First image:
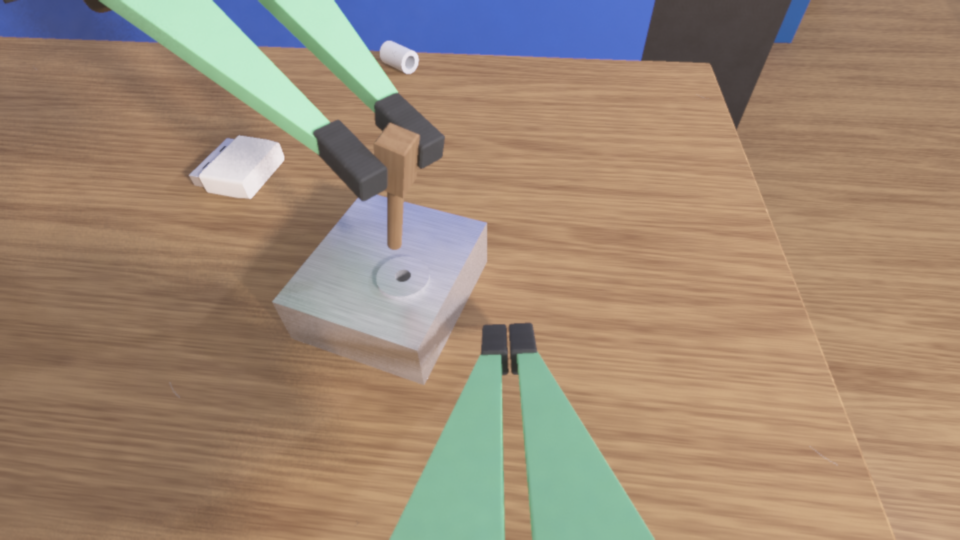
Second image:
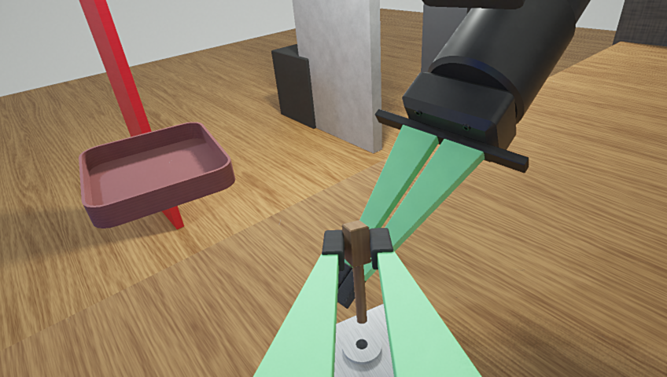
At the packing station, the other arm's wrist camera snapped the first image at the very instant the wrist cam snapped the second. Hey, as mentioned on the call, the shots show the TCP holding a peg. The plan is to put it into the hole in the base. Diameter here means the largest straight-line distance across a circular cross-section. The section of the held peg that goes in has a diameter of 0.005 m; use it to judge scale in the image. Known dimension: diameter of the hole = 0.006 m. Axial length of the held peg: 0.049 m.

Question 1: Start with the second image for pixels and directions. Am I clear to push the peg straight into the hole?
No. Swing the peg's top 14° nearer to the camera, pivoting on its leading end. Move the peg 0.8 mm to the left. Then push it straight in.
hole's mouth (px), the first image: (402, 275)
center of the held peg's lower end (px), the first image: (394, 244)
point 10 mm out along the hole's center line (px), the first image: (399, 257)
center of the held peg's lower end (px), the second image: (362, 321)
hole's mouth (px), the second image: (361, 344)
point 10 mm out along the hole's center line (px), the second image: (360, 330)
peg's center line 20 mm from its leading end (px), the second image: (359, 283)
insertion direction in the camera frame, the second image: [0.08, 0.84, 0.53]
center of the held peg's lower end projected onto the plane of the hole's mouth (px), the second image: (363, 344)
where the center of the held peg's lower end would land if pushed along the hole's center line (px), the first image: (401, 276)
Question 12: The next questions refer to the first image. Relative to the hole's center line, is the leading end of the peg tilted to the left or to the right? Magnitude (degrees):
7° left
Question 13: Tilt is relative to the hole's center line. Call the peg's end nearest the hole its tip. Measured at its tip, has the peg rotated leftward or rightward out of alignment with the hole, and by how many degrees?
Leftward, 7°
